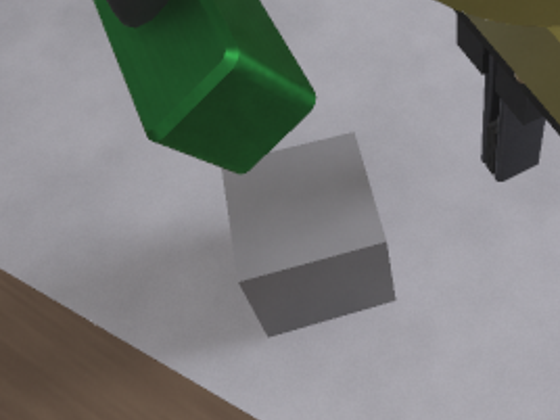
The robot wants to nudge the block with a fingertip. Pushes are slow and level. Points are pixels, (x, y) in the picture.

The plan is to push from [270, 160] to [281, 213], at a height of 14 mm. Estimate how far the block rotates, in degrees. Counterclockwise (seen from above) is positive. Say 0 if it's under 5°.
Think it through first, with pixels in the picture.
In the picture, it goes mostly down.
The center of mass is at [311, 234]. Projected to the push's height, it's at [314, 243].
The push's line passes left of the center of mass.
Pushing down, left of the center of mass, turns it counterclockwise.
Answer: 14
